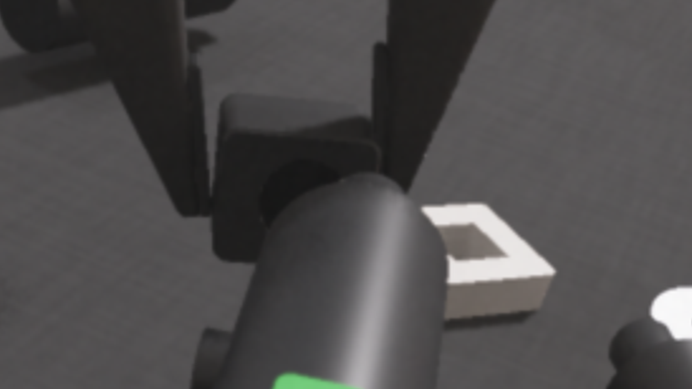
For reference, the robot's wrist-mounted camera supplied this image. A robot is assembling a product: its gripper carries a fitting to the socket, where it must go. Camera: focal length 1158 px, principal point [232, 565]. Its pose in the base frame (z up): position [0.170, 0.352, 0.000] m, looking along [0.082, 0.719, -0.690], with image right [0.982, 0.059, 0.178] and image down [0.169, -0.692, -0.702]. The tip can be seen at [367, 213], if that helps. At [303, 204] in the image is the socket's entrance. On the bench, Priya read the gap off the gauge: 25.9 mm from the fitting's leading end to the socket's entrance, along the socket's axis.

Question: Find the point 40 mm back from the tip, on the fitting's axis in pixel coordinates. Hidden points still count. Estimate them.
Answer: [329, 376]

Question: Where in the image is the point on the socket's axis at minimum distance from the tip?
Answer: [316, 271]

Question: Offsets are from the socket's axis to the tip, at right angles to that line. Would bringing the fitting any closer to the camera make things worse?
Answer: Yes

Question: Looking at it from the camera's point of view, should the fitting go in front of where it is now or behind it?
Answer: behind

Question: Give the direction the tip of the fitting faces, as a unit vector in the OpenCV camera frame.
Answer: [0.19, -0.69, 0.70]

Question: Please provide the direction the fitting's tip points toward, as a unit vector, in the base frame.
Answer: [0.13, 0.99, 0.03]

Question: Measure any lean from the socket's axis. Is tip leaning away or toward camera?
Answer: toward

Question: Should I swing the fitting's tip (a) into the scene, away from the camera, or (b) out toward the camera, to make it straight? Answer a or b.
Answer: a

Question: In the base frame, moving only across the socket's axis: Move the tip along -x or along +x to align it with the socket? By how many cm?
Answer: -x, 0.50 cm

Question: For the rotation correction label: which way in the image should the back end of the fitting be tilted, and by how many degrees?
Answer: Right, 13°

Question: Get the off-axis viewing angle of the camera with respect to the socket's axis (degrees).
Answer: 22 degrees

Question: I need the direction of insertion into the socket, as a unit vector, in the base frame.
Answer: [-0.06, 0.99, -0.11]

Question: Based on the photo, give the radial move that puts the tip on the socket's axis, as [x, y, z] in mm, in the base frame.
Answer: [-5.0, -1.4, -9.7]

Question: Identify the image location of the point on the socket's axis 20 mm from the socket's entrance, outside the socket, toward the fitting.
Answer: [312, 255]

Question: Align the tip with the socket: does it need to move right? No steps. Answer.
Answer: No

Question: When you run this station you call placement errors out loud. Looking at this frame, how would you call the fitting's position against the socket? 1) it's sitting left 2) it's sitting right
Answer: 2

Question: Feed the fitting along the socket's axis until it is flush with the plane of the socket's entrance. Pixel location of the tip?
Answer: [348, 150]
